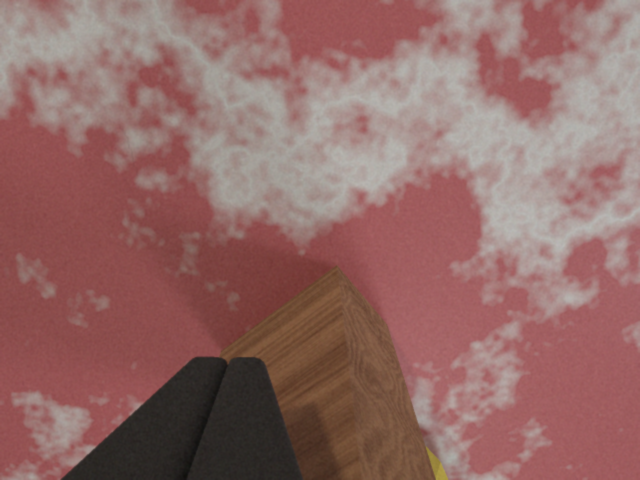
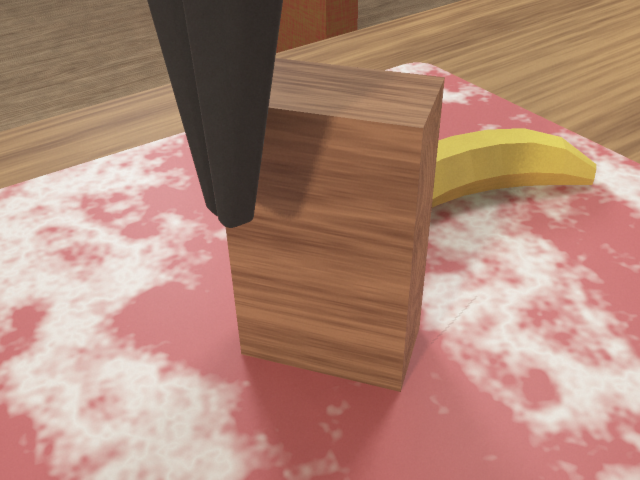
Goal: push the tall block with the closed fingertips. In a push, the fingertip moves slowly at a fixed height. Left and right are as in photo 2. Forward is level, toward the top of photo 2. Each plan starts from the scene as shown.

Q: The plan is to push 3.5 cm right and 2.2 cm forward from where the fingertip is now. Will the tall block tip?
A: Yes.

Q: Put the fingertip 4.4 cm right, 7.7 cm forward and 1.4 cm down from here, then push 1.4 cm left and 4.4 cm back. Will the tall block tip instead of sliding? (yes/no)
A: yes
